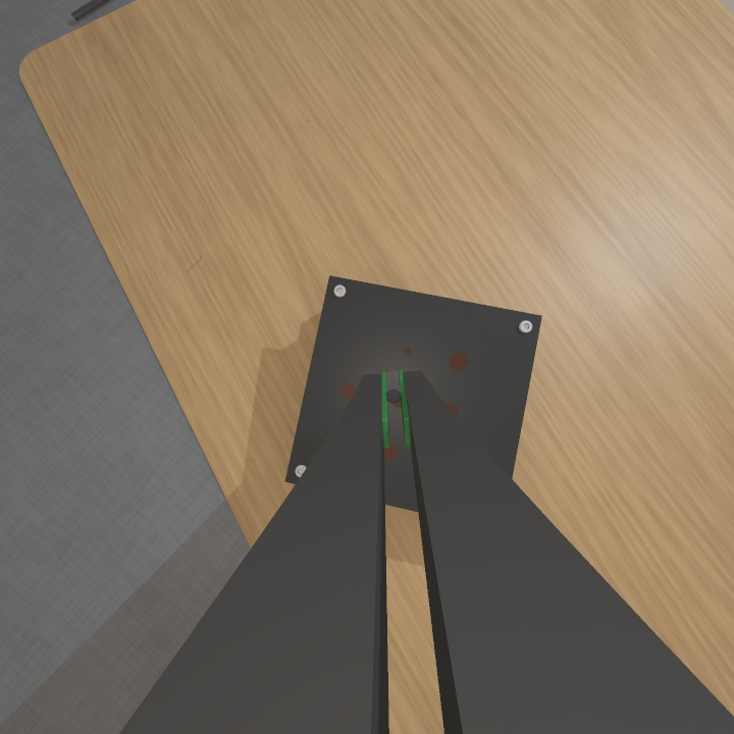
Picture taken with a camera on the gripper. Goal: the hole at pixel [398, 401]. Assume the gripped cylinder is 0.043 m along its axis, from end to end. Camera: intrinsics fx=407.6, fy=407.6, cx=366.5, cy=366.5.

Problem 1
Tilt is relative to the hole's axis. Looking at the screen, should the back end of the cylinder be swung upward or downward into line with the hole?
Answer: upward

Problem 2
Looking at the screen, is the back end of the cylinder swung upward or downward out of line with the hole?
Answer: downward

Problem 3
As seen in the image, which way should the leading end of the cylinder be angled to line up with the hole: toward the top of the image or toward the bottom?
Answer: bottom

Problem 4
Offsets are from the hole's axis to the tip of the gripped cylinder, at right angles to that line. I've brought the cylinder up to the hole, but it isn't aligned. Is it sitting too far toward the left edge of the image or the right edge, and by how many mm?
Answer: The left edge, 2.1 mm

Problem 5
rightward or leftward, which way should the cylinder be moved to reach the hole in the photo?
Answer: rightward

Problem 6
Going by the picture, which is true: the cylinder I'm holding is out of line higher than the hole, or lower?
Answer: higher

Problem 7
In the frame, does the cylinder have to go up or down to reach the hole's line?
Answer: It has to go down in the frame.

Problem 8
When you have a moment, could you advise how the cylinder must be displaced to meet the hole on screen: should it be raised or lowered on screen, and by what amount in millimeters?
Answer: Lowered, 9.7 mm
